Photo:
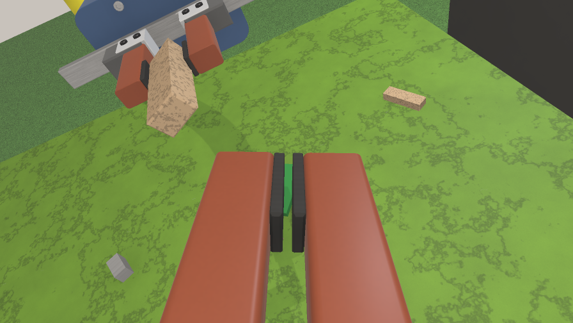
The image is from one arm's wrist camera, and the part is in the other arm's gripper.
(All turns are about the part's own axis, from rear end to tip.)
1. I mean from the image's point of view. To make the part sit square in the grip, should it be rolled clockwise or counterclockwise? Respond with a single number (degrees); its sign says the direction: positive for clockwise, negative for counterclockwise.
26
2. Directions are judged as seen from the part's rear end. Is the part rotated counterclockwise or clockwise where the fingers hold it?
Clockwise
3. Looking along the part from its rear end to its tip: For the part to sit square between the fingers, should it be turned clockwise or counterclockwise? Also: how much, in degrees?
26 degrees counterclockwise
